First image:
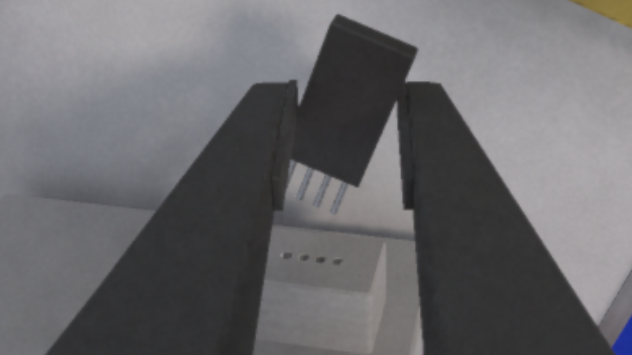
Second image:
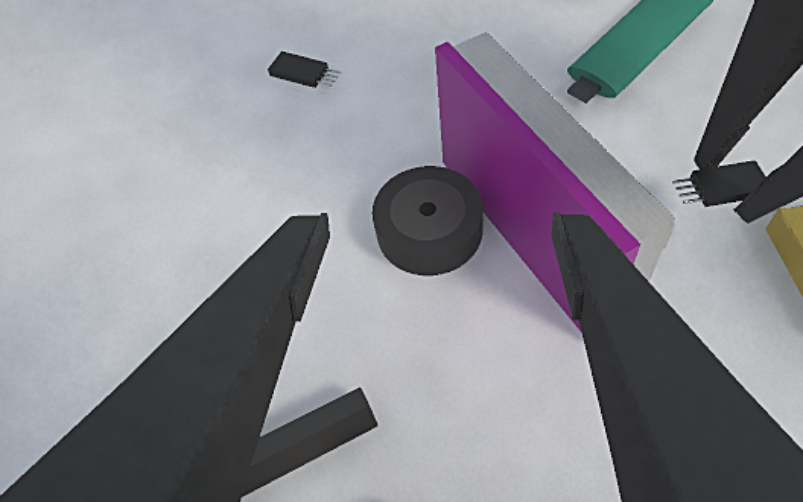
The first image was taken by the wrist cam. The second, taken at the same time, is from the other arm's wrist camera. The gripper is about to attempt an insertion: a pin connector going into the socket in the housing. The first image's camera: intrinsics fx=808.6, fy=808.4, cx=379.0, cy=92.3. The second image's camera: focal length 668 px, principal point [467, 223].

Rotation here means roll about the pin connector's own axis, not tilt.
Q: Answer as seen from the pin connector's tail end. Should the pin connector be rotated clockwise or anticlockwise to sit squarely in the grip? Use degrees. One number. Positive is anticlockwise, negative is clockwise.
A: +12

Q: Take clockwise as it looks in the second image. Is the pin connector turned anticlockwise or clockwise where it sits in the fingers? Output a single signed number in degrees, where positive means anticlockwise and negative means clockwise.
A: +12

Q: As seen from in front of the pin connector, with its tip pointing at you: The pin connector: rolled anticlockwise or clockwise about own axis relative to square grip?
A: anticlockwise

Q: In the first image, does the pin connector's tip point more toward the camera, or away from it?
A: away

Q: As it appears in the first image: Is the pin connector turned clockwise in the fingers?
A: yes
